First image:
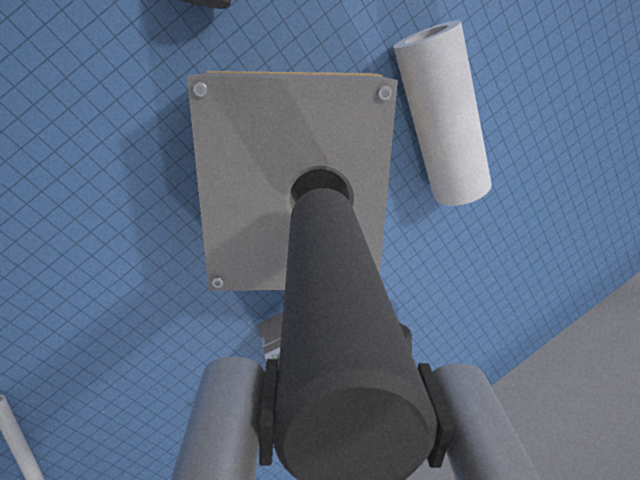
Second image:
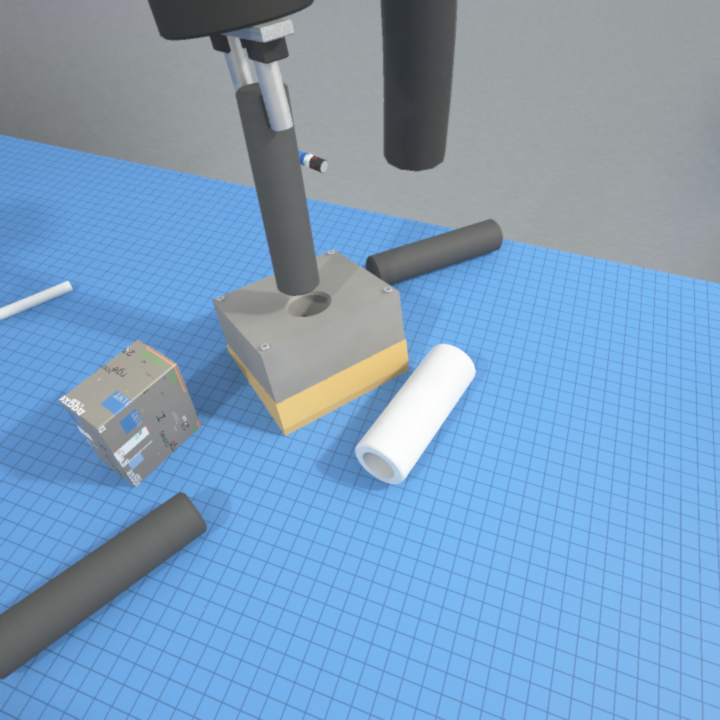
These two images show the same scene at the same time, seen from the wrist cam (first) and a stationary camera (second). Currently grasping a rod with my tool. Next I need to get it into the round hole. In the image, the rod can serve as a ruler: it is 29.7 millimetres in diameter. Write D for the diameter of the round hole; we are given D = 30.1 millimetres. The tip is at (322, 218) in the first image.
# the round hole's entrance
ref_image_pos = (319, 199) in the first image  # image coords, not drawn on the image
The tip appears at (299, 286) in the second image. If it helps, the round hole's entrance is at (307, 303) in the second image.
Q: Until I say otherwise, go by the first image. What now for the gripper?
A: Tilt the rod's tail end 3° away from the camera, pivoting on its tip. Move the rod 3.9 mm towards the camera. Then guide it straight in.
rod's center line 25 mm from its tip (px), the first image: (325, 237)
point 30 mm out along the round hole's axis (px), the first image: (322, 221)
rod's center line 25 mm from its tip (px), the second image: (292, 253)
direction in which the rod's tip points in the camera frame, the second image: [0.10, 0.80, 0.59]
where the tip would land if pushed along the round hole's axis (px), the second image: (303, 306)
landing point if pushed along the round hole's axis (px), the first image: (321, 206)
